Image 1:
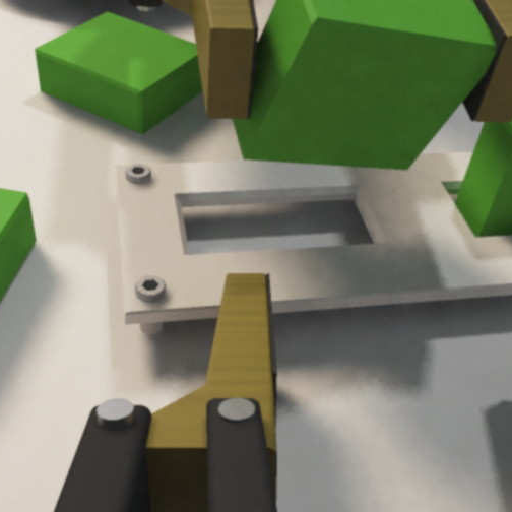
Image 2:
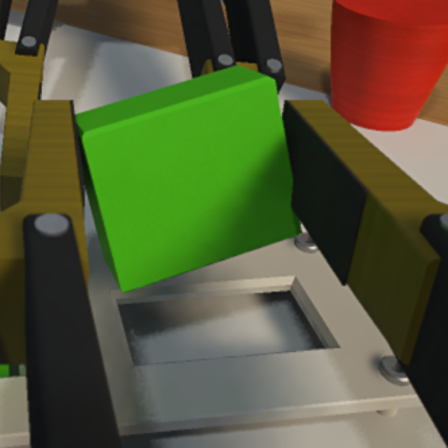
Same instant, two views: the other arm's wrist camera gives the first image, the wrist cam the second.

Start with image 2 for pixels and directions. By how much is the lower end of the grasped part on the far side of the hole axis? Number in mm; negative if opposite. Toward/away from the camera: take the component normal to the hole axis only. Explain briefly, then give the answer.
Image 2: bottom at (200, 250), hole at (218, 317)
Image 1: bottom at (318, 142), hole at (278, 217)
Let g be the gap along the axis, d the offset away from image 2's camera, and s the offset to the right in image 2
s ≈ -6.0 mm
In image 2 it looks 12.5 mm out along the axis: 0.7 g + 0.71 d + 0.02 s = 12.5
In image 1 it looks 17.3 mm out along the axis: 0.78 g - 0.63 d + 0.08 s = 17.3
Solving: g = 20.7 mm, d = -2.6 mm
=> -2.6

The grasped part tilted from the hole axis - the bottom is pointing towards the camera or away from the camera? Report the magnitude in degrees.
8 degrees towards

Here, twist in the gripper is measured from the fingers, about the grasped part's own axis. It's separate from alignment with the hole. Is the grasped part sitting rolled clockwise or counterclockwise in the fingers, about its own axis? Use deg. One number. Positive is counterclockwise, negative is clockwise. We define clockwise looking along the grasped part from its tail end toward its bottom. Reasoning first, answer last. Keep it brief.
Across its bottom, its midline runs from (117, 277) to (280, 223)
Square in the fingers, that would run from (114, 270) to (287, 229)
So it's rolled about 9° counterclockwise
=> 9

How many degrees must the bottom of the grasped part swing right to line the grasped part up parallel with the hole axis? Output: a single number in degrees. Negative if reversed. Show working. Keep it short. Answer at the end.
Bottom at (200, 250)
30 mm back along its center line: (171, 120)
If it were straight, that would be at (216, 129)
The difference has a component of 47.1 px left
At about 5.22 px/mm, that's 47.1 / 5.22 = 9.0 mm
Its tail end leans asin(9.0 / 30) = 17° that way, so its bottom points right
=> -17

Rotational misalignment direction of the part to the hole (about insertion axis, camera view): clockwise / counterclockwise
counterclockwise

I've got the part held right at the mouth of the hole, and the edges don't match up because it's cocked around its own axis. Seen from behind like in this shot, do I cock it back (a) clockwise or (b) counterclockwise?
a
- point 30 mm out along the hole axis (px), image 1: (294, 104)
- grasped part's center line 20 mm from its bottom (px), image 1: (362, 72)
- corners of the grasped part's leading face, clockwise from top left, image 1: (232, 113), (383, 127), (400, 169), (244, 159)
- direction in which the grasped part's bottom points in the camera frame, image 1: [-0.33, 0.54, 0.77]
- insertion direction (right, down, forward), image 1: [-0.08, 0.73, 0.68]
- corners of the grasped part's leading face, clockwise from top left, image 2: (109, 263), (266, 211), (296, 236), (125, 292)
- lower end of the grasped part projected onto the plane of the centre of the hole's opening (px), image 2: (190, 319)
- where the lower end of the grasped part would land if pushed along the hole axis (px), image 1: (305, 216)

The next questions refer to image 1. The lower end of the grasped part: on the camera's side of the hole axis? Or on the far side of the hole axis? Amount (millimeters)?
2.0 mm to the far side

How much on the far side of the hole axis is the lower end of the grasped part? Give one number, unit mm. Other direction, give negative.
2.0
